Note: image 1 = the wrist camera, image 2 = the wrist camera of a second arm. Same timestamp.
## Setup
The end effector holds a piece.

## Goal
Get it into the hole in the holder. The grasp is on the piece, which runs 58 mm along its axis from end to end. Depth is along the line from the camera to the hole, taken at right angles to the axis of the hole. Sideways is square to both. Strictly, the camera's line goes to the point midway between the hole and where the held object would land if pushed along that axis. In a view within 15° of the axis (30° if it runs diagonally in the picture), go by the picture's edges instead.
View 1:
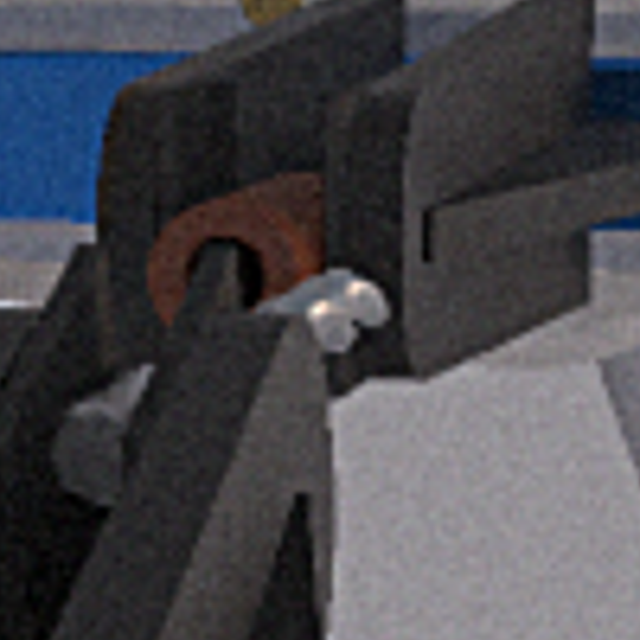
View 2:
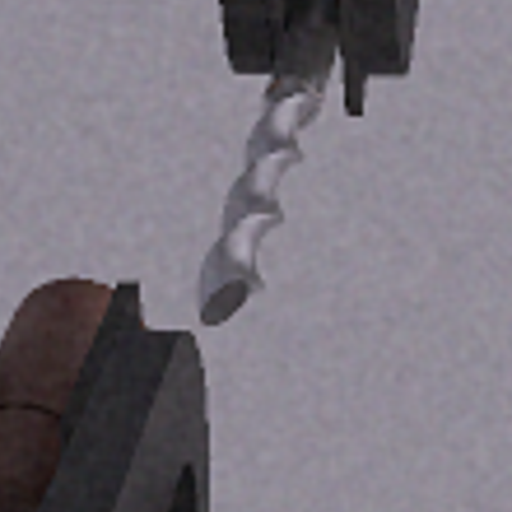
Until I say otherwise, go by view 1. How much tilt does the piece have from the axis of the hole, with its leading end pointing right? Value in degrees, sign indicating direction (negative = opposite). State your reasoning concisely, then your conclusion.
Leading end at (355, 297)
50 mm back along its center line: (145, 425)
If it were straight, that would be at (145, 425)
The difference has a component of 0.0 px left
At about 24.99 px/mm, that's 0.0 / 24.99 = 0.0 mm
Its back end leans asin(0.0 / 50) = 0° that way
So: 0
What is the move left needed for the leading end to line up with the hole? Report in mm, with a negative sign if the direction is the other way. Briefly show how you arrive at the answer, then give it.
Leading end at (355, 297), hole at (222, 277)
Gap along the axis ≈ 4.4 mm
Pushed straight in, it lands at (368, 289)
Its miss has a component of 145.7 px right
Scale that way ≈ 18.46 px/mm
Offset = 145.7 / 18.46 = 7.9 mm
So: +7.9
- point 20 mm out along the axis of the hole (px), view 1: (140, 317)
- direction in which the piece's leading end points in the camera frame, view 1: [0.00, -0.12, 0.99]
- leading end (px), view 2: (224, 303)
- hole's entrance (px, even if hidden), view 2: (80, 340)
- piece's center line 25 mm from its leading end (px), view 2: (277, 144)
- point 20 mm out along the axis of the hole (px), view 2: (138, 203)
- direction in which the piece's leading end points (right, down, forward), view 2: [0.00, 0.47, -0.88]
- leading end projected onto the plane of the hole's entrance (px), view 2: (213, 335)
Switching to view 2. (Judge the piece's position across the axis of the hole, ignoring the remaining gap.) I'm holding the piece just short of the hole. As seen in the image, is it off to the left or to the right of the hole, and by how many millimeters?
To the right, 7.1 mm
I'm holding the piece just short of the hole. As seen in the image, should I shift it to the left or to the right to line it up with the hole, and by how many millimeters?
To the left, 7.1 mm
